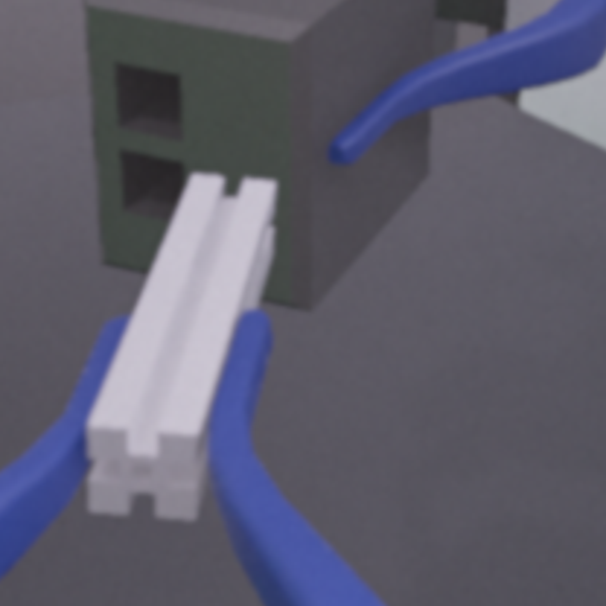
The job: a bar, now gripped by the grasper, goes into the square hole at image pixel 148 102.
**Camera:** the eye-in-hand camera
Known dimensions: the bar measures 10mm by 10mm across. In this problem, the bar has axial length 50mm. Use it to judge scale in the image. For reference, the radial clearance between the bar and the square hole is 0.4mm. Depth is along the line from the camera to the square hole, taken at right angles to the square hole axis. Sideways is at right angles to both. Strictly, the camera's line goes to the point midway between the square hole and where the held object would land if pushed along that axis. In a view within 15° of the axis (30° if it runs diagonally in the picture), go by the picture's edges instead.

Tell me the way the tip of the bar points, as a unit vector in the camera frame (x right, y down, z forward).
[-0.01, -0.42, 0.91]
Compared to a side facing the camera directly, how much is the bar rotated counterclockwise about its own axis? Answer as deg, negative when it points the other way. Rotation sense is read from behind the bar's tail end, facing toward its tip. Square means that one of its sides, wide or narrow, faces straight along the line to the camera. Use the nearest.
15
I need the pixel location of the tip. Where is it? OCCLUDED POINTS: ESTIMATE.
[233, 214]
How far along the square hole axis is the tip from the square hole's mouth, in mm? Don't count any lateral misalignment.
28.5 mm
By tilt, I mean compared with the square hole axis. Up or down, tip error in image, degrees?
Up 13°
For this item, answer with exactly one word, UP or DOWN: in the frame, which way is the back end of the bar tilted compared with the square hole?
DOWN
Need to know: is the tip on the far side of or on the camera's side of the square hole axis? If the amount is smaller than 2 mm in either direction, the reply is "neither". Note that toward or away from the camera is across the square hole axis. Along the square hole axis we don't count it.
Camera's side
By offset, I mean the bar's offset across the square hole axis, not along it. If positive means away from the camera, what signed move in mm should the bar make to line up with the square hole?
+21.7 mm
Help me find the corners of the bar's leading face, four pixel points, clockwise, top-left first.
[193, 174], [275, 182], [272, 252], [191, 245]
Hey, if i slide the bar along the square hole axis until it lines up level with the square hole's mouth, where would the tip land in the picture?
[329, 124]
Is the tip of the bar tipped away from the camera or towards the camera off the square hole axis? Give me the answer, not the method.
Away
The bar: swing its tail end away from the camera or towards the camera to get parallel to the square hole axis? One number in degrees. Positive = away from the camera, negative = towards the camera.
13
